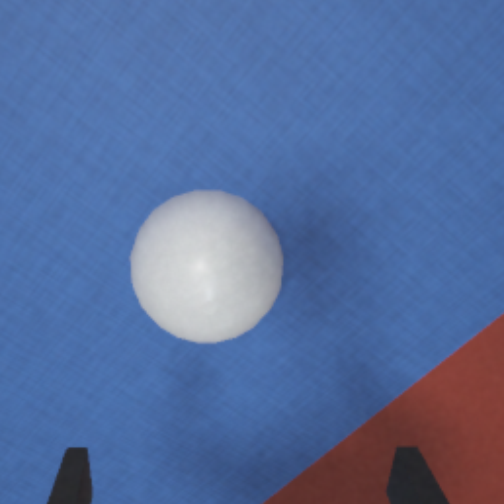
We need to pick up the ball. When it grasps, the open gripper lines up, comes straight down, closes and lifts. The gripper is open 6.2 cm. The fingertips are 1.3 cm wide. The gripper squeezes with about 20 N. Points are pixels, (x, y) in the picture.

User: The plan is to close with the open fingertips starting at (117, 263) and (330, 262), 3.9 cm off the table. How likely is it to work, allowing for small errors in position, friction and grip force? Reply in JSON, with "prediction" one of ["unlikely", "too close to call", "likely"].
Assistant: {"prediction": "too close to call"}
